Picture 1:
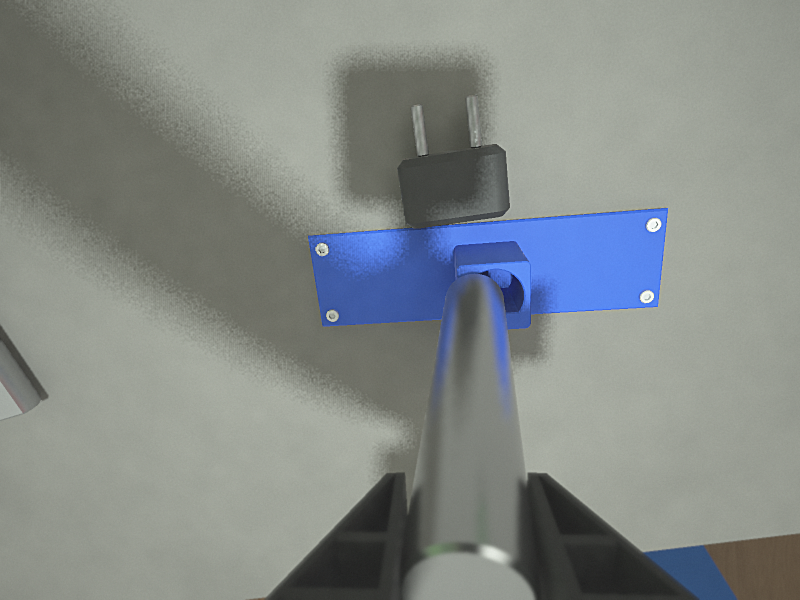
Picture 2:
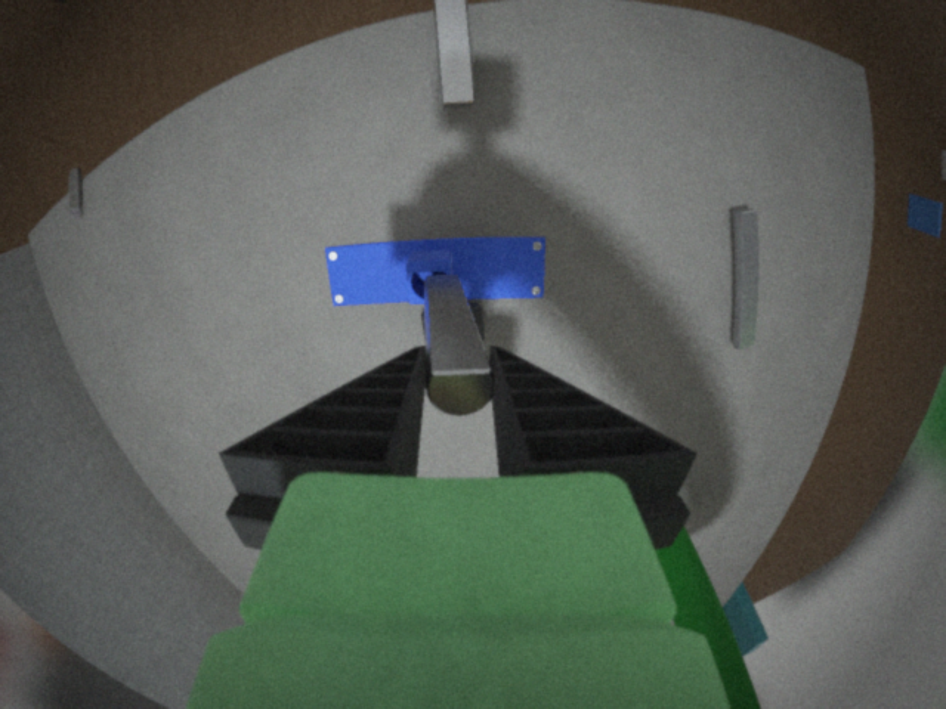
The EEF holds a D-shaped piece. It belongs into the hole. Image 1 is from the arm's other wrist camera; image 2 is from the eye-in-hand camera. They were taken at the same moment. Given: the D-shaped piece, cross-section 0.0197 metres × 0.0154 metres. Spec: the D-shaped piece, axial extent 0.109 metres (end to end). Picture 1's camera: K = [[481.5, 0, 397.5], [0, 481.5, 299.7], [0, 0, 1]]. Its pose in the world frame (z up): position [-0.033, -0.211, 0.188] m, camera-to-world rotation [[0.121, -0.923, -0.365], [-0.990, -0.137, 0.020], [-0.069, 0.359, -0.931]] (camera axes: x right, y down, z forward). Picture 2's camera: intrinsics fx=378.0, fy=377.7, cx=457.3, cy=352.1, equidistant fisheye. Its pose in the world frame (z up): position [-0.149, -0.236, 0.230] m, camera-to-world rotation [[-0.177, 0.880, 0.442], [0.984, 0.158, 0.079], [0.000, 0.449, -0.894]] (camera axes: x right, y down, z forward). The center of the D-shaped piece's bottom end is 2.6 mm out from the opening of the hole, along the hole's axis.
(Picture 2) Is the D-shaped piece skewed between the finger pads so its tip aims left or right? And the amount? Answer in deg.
Left, 5°
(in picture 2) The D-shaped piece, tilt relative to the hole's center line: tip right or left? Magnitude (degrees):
Left, 5°
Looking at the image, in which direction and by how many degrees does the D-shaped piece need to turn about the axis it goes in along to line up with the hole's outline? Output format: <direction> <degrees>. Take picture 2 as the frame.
counterclockwise 2
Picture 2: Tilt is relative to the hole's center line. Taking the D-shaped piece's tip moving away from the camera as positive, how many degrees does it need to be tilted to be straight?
-2°
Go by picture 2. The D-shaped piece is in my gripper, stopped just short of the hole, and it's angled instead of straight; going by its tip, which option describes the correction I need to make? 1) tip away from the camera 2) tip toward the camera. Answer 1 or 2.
2
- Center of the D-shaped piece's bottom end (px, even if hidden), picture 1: [474, 300]
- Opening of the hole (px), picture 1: [494, 297]
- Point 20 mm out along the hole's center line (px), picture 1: [502, 321]
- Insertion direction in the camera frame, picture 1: [0.07, -0.36, 0.93]
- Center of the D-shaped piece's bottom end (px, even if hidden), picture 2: [442, 284]
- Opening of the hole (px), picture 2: [429, 282]
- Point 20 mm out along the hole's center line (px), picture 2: [426, 293]
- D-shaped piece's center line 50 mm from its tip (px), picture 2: [448, 316]
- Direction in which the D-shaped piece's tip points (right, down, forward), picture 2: [-0.09, -0.43, 0.90]
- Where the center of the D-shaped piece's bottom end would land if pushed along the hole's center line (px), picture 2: [442, 283]
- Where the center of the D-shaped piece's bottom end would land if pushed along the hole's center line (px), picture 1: [473, 297]
